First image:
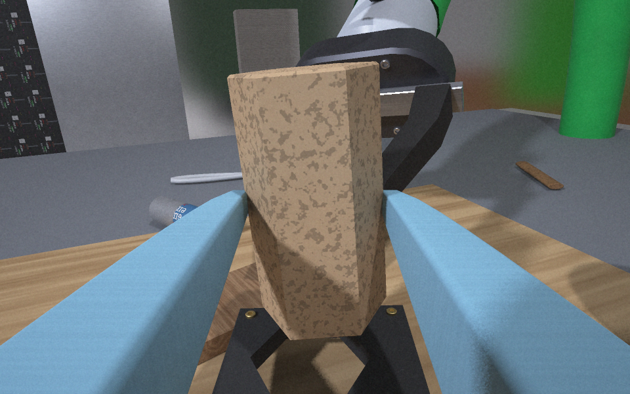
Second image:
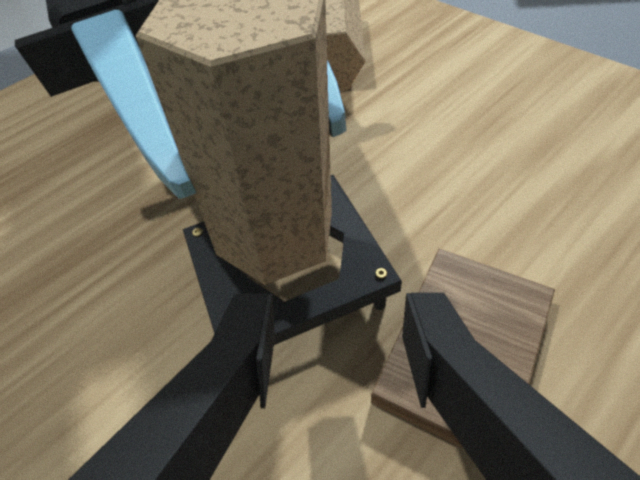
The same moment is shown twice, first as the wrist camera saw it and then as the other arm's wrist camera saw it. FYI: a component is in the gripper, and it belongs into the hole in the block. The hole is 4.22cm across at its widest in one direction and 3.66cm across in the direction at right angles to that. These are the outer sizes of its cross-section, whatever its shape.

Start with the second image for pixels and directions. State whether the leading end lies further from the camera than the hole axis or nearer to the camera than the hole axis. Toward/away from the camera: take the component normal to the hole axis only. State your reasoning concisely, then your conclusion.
The second image: leading end at (276, 234), hole at (294, 252)
The first image: leading end at (324, 303), hole at (310, 356)
Let g be the gap along the axis, d the offset away from the second image's camera, and s the offset to the right in the second image
s ≈ -4.7 mm
In the second image it looks 7.4 mm out along the axis: 0.59 g + 0.81 d + 0.02 s = 7.4
In the first image it looks 16.3 mm out along the axis: 0.74 g - 0.65 d + 0.16 s = 16.3
Solving: g = 19.0 mm, d = -4.6 mm
So: nearer
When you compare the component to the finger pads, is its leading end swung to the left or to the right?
left
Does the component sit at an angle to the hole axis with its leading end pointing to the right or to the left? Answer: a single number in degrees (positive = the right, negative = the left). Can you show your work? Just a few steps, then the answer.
Leading end at (276, 234)
50 mm back along its center line: (253, 111)
If it were straight, that would be at (244, 113)
The difference has a component of 8.9 px to the right
At about 3.96 px/mm, that's 8.9 / 3.96 = 2.2 mm
Its upper end leans asin(2.2 / 50) = 3° that way, so its leading end points to the left
So: -3
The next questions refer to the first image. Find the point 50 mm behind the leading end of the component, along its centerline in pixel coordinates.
(311, 159)
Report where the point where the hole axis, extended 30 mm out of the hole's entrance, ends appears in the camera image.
(306, 281)
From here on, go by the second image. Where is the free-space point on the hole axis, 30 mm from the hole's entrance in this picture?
(282, 199)
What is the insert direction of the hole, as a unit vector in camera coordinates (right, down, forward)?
[0.08, 0.60, 0.80]
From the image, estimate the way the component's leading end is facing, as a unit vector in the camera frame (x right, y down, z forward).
[0.04, 0.61, 0.79]
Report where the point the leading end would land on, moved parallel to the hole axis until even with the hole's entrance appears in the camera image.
(284, 265)
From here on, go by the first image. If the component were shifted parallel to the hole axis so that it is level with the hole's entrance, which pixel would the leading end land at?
(326, 348)
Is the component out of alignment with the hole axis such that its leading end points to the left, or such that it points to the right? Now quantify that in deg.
right, 3°
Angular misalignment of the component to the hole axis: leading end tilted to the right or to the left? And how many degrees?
right, 3°
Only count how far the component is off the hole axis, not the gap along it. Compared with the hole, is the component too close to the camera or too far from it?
Too far
